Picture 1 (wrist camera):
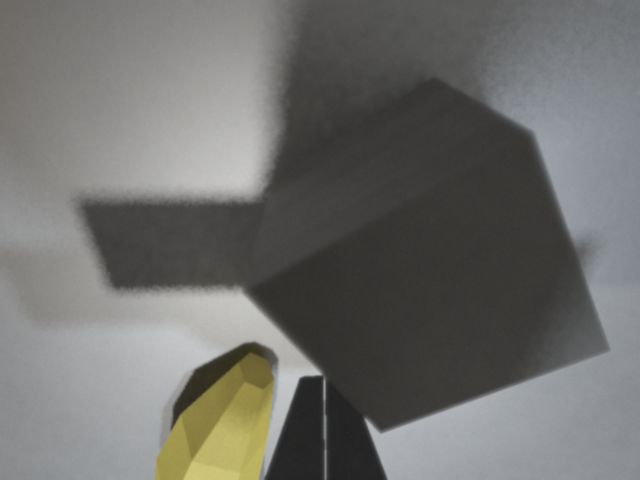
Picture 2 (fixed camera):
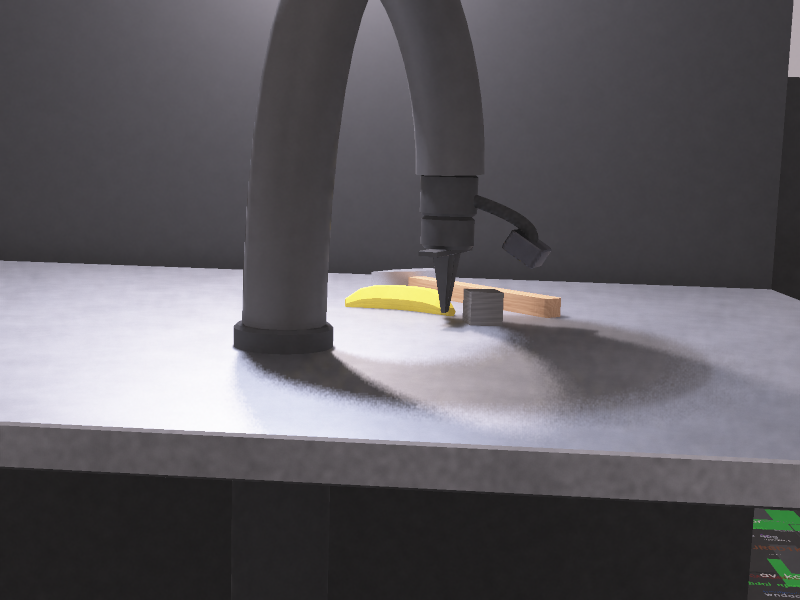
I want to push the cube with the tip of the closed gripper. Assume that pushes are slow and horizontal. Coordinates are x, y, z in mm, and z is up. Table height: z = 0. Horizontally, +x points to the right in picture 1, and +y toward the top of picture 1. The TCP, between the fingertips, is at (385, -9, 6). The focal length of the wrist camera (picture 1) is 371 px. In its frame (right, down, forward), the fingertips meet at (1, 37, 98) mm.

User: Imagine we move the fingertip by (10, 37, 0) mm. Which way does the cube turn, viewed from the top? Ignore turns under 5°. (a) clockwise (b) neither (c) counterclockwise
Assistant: b

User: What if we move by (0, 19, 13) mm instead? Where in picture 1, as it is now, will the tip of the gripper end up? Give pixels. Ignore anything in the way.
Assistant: (325, 373)

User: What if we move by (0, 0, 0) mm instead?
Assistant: (322, 379)
